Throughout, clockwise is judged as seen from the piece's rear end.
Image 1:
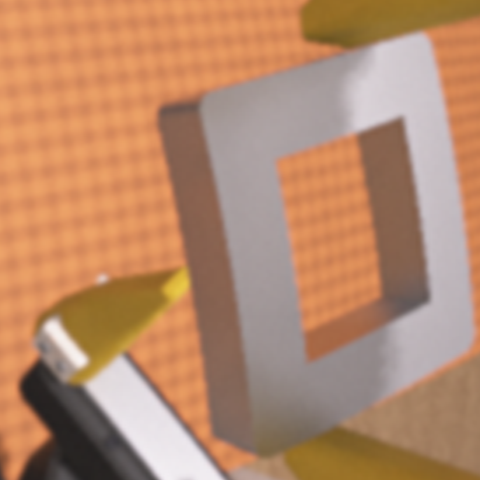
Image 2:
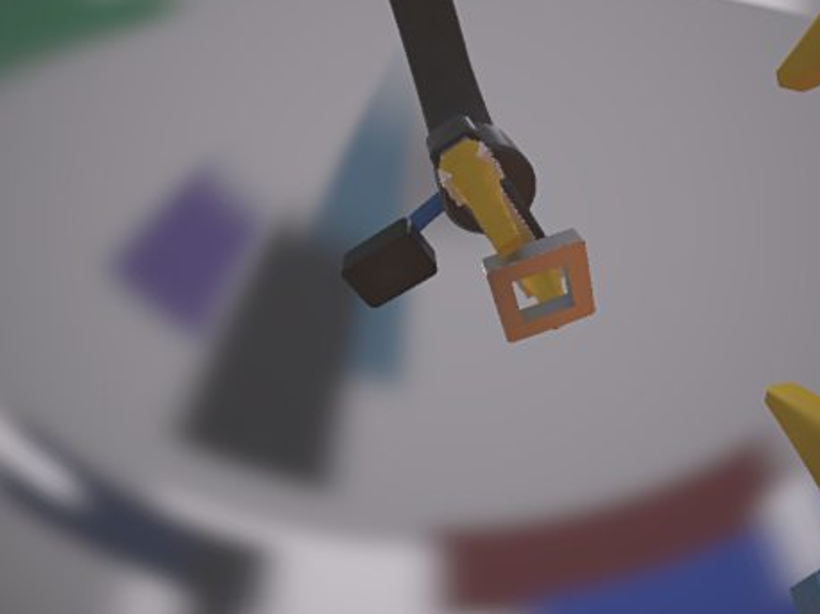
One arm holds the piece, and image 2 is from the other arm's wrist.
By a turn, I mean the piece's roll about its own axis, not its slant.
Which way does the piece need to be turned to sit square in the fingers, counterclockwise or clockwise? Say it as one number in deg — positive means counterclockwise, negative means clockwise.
-16
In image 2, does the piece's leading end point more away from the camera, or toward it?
Toward
